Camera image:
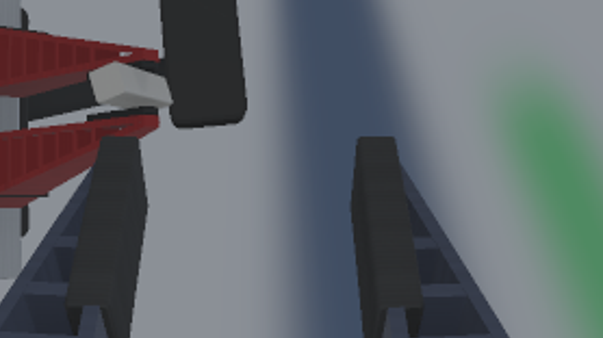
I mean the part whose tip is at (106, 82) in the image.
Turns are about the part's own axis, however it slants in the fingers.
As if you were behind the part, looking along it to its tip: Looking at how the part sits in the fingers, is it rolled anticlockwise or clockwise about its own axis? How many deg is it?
clockwise, 17 degrees
